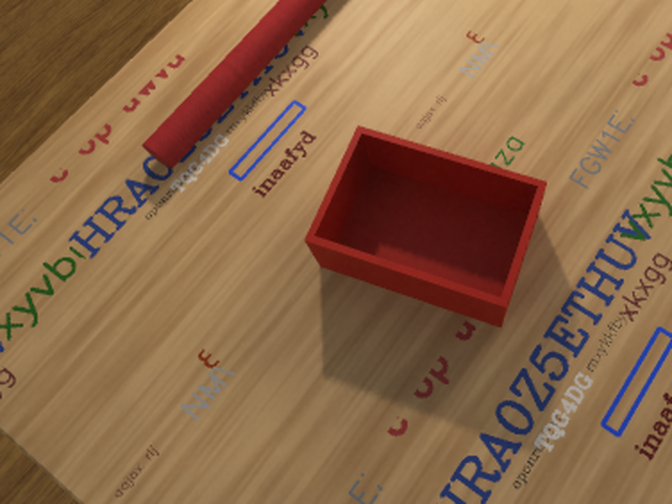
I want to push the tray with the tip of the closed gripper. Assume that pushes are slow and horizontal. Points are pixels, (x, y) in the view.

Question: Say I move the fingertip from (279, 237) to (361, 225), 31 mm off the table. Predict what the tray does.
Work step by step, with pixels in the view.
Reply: In the view, it goes mostly right.
The center of mass is at (429, 229). Projected to the push's height, it's at (428, 218).
The push's line passes through the center of mass.
Pushing right, through the center of mass, slides it with almost no turn.
Answer: It slides along with almost no turn.
